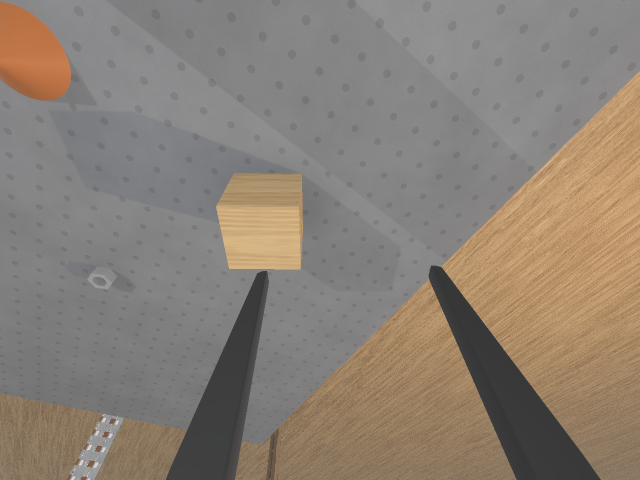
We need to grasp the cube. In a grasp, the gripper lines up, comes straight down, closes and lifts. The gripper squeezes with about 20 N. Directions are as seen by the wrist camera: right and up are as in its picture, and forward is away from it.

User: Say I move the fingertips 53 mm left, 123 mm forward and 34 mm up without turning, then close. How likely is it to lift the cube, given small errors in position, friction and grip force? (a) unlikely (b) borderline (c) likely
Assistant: c

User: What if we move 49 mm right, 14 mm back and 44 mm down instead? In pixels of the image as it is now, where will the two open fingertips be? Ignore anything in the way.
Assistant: (403, 408) and (587, 403)

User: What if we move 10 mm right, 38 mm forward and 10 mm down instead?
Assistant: (299, 287) and (421, 283)
